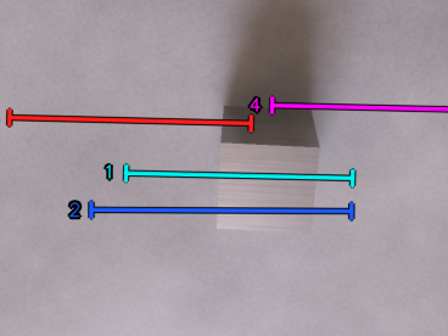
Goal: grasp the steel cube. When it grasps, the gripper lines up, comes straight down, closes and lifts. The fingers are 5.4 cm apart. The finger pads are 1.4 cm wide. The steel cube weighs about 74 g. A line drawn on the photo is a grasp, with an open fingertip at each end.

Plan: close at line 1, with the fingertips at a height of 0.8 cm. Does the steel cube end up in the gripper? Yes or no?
Yes
